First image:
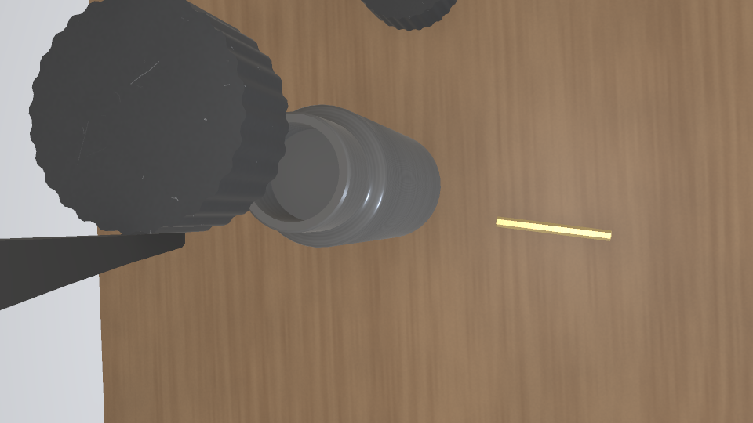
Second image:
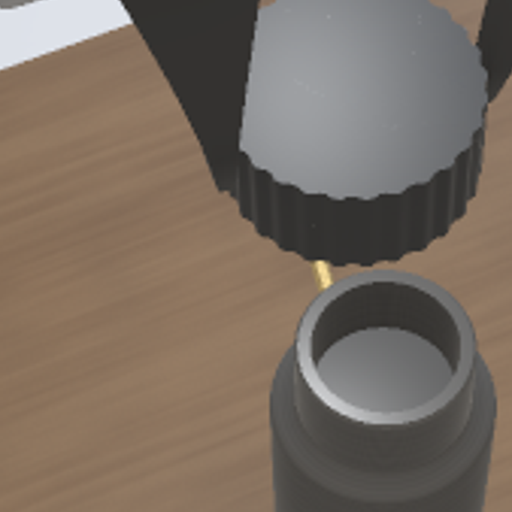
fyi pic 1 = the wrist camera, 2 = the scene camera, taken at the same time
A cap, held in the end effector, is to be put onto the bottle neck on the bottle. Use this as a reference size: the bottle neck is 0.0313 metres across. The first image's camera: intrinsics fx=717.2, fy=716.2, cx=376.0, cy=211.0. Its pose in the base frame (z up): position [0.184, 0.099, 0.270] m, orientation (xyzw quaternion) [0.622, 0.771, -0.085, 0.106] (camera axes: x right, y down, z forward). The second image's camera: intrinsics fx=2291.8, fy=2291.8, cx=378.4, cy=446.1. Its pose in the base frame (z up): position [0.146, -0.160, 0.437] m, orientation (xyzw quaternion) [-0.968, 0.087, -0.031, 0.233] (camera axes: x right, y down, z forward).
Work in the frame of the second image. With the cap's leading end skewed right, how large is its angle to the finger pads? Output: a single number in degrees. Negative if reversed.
0
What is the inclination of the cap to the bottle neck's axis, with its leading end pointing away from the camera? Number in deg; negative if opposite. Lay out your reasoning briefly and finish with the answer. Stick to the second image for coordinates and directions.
Leading end at (352, 157)
10 mm back along its center line: (352, 117)
If it were straight, that would be at (353, 118)
The difference has a component of 0.6 px away from the camera
At about 5.71 px/mm, that's 0.6 / 5.71 = 0.1 mm
Its back end leans asin(0.1 / 10) = 1° that way, so its leading end points towards the camera
Answer: -1
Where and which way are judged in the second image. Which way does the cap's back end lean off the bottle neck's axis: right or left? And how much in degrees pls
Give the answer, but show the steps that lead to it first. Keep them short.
Leading end at (352, 157)
10 mm back along its center line: (352, 117)
If it were straight, that would be at (353, 118)
The difference has a component of 0.6 px left
At about 6.92 px/mm, that's 0.6 / 6.92 = 0.1 mm
Its back end leans asin(0.1 / 10) = 1° that way, so its leading end points right
Answer: left, 1°
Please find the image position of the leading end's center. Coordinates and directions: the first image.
(189, 125)
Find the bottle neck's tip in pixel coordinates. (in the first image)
(291, 172)
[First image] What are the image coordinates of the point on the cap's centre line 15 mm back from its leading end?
(141, 114)
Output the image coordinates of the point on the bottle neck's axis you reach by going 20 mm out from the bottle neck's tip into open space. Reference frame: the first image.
(258, 167)
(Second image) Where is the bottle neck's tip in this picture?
(385, 346)
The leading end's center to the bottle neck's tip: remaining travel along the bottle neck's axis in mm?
55.4 mm
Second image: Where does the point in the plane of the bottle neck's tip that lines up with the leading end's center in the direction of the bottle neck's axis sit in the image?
(349, 342)
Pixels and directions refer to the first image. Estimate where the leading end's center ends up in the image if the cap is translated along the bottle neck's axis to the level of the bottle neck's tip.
(302, 150)
